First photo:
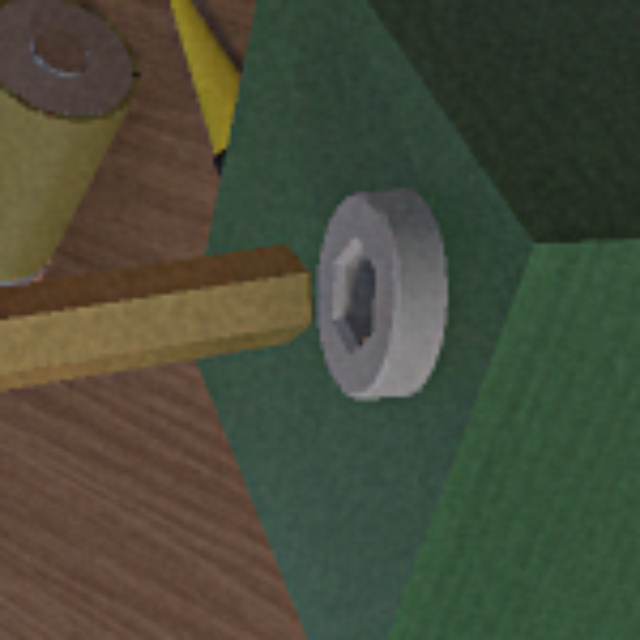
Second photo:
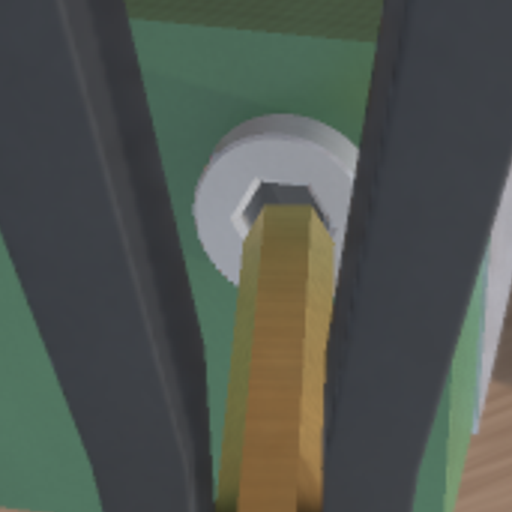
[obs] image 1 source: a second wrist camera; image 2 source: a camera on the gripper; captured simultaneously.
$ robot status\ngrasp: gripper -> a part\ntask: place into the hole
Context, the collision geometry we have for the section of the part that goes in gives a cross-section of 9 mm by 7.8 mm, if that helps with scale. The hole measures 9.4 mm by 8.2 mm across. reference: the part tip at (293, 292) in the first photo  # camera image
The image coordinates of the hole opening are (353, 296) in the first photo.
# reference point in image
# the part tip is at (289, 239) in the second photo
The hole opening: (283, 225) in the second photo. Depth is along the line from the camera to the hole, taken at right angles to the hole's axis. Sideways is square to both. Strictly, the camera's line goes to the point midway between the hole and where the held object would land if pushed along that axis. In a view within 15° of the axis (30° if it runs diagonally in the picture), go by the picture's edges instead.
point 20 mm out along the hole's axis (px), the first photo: (144, 307)
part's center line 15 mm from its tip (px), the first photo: (142, 316)
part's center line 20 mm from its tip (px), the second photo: (281, 349)
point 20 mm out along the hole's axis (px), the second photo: (239, 328)
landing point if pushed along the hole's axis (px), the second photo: (303, 205)
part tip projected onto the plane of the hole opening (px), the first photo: (366, 289)
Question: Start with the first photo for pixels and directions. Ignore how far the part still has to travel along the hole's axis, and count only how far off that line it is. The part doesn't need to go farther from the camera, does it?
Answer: Yes, it does.
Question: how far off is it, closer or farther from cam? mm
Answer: closer, 3.1 mm
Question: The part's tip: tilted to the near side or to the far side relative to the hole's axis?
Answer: far side
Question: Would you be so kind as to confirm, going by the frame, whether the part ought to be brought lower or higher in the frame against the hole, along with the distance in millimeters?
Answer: Lower, 0.6 mm
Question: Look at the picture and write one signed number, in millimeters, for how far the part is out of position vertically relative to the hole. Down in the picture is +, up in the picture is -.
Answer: -0.6 mm
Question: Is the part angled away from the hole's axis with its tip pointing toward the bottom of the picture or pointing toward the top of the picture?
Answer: up
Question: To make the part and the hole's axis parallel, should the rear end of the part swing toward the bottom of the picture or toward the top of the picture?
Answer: up
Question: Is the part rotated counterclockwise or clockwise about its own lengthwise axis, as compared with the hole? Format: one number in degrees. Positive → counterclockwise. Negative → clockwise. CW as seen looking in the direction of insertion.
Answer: 0.0
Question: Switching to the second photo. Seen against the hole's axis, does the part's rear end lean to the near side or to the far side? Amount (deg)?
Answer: 4.1° to the near side
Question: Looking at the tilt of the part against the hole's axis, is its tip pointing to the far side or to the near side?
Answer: far side
